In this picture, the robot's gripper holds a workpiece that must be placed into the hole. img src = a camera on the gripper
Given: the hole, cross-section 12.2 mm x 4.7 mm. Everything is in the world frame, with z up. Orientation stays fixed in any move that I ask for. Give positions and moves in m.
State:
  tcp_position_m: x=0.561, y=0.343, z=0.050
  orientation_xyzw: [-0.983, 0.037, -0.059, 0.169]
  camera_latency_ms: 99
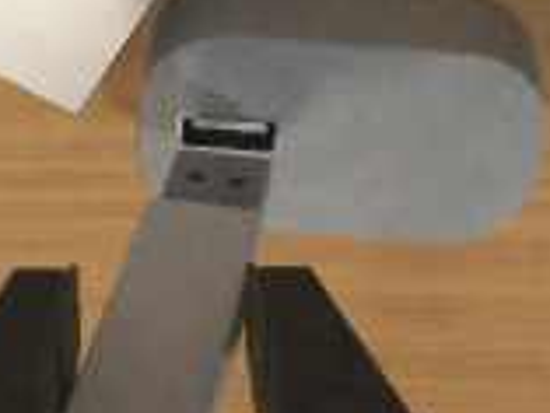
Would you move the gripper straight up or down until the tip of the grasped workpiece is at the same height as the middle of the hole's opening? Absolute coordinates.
x=0.561, y=0.343, z=0.043
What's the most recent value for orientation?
[-0.983, 0.037, -0.059, 0.169]
